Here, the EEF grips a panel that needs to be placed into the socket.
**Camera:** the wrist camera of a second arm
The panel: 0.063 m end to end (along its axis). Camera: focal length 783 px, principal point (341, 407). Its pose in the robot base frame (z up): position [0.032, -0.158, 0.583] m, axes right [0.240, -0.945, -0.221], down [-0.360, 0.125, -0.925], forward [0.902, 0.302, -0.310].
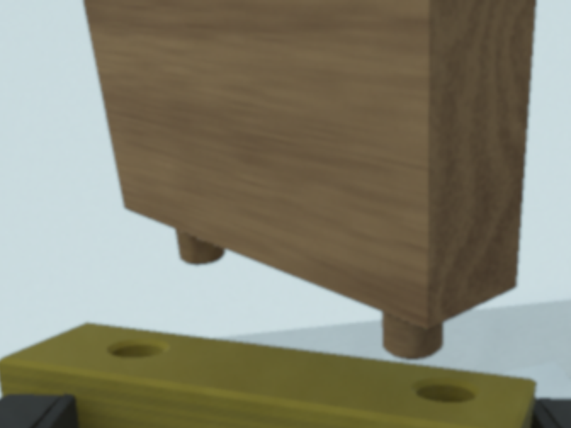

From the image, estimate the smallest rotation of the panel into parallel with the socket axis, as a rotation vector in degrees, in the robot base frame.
[2, 10, 2]
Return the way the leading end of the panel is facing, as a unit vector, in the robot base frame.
[0.17, 0.21, -0.96]
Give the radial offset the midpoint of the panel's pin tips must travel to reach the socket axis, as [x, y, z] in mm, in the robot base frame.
[-4.8, 0.2, 0.0]
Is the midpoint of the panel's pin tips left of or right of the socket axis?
right
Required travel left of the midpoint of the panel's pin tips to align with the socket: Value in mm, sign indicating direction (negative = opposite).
1.7
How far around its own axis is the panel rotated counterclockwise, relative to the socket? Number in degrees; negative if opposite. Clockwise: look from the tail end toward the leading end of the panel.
-29
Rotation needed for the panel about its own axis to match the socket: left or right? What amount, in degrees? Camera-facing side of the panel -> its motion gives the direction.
right, 29°
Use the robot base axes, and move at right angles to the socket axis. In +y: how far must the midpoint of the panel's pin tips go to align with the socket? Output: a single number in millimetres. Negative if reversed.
0.2
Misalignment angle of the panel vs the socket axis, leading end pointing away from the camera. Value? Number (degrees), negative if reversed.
9
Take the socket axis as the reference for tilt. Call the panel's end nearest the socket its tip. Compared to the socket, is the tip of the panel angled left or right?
Right.
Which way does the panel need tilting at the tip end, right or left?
Left
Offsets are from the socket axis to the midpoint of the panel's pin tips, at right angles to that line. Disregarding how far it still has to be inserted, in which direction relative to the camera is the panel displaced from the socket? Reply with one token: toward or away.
away
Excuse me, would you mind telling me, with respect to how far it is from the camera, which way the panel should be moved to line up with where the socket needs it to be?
Nearer the camera
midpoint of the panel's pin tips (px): (293, 296)
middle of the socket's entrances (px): (282, 367)
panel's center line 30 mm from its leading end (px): (273, 73)
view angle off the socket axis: 71°
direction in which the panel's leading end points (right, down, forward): [0.05, 0.85, 0.52]
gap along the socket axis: 9.2 mm
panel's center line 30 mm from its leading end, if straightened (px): (292, 70)
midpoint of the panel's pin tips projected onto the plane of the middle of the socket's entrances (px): (293, 357)
